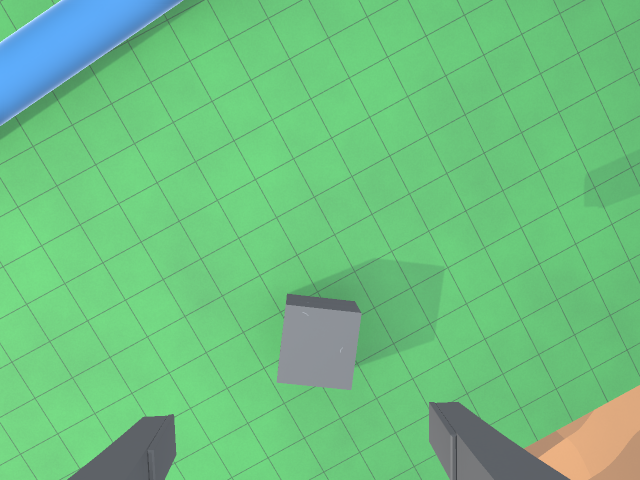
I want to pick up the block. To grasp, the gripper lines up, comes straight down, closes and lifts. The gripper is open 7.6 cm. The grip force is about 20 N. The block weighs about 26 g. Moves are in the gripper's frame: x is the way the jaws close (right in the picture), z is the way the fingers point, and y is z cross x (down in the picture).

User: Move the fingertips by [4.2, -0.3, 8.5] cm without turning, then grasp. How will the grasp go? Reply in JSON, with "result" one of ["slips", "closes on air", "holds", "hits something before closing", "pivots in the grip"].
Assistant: {"result": "hits something before closing"}
